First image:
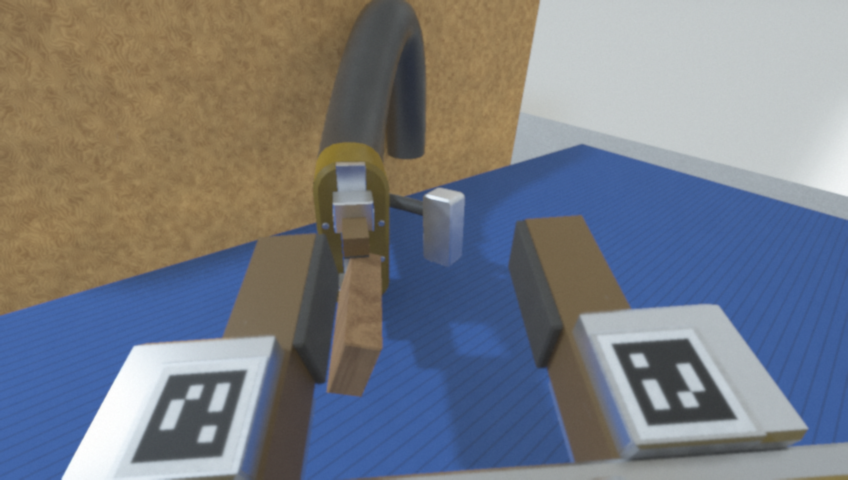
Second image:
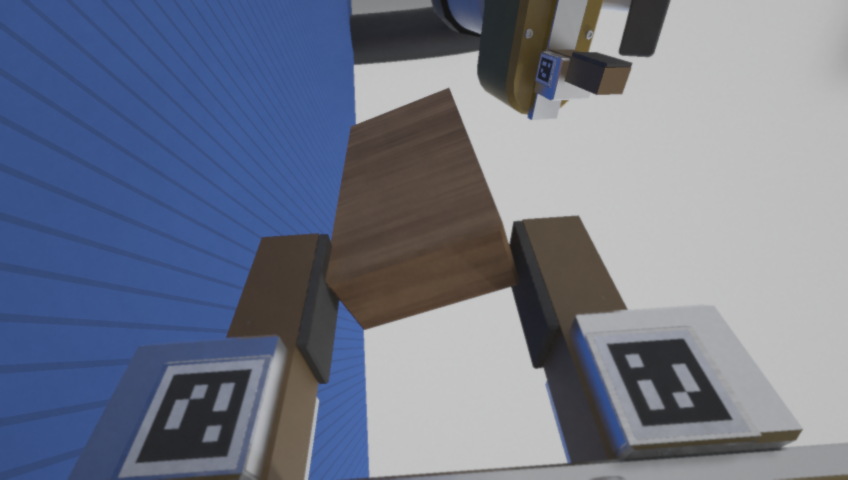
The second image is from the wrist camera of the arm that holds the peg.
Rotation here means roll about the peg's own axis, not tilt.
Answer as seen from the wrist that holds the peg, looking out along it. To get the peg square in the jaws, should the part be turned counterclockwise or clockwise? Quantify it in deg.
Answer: 17 degrees clockwise
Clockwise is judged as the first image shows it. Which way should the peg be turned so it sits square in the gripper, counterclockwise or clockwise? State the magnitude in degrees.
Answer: 17 degrees counterclockwise
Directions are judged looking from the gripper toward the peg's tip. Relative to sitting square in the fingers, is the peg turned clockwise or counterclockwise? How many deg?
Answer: 17 degrees counterclockwise
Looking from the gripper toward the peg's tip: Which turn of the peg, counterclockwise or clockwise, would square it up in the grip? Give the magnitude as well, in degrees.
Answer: 17 degrees clockwise
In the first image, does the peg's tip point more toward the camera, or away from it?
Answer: toward
